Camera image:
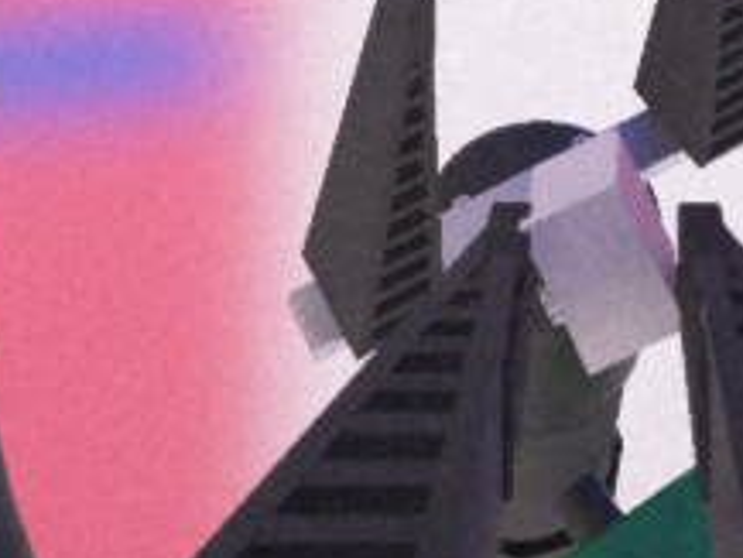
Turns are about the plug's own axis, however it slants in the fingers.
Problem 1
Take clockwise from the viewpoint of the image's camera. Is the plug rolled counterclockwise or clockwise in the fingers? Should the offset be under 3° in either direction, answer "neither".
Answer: counterclockwise
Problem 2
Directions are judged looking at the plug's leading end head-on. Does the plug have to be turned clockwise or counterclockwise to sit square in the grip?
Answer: counterclockwise
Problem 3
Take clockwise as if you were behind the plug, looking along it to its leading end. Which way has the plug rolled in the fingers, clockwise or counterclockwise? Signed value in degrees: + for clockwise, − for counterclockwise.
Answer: -26
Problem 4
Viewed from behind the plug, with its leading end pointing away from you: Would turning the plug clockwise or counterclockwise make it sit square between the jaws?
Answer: clockwise
